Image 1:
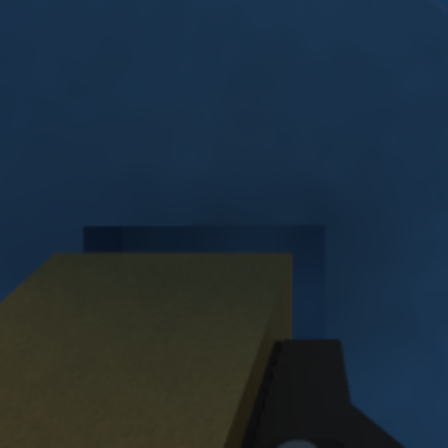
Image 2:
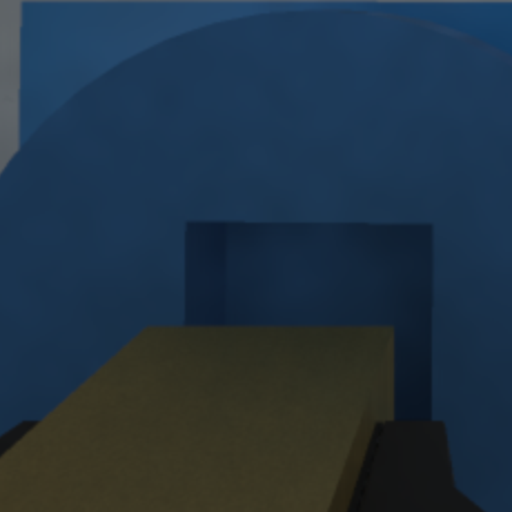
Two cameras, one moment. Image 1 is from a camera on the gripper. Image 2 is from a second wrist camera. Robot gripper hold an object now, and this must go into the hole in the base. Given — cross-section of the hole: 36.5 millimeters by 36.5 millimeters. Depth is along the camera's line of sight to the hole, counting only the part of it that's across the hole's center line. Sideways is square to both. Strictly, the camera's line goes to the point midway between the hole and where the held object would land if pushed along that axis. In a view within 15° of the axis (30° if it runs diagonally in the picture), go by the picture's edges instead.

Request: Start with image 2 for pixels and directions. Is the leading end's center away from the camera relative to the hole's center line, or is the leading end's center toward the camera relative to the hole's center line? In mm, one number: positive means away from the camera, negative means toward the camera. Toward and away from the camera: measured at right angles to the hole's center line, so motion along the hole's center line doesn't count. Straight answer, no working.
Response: 4.8
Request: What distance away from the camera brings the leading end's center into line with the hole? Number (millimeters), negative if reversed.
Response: -4.8
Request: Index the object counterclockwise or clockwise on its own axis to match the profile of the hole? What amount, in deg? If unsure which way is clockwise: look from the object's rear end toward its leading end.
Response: 0°
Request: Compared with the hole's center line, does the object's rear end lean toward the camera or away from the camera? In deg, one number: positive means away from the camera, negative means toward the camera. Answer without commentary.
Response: 0
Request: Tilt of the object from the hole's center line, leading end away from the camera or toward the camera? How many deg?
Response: 0°
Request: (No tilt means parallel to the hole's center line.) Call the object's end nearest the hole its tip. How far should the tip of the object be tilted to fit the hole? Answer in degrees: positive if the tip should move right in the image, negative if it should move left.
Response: +2°
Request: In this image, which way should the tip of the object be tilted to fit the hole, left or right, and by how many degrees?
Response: Right, 2 degrees
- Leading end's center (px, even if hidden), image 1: (176,366)
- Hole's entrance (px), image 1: (205,344)
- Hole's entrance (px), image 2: (307,348)
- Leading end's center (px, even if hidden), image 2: (273,444)
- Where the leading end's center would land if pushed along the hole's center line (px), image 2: (306,387)
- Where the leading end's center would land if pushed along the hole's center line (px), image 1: (205,307)
